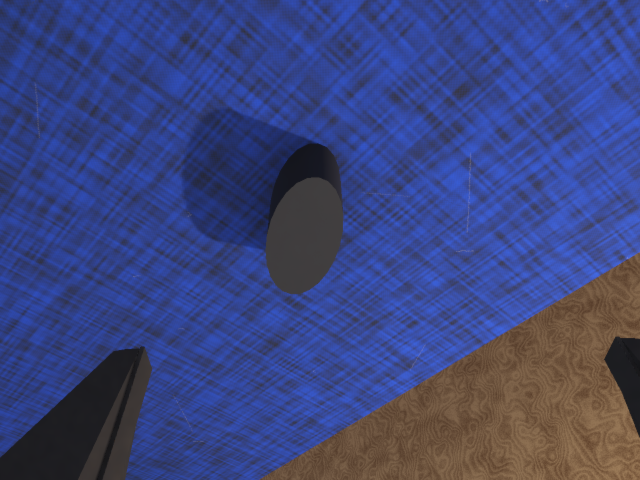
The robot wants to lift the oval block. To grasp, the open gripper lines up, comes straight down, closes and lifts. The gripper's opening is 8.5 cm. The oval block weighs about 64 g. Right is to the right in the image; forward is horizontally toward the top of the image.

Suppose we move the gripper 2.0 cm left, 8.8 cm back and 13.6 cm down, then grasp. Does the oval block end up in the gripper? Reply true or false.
false

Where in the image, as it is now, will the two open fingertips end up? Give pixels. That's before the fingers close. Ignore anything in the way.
(211, 250) and (385, 246)
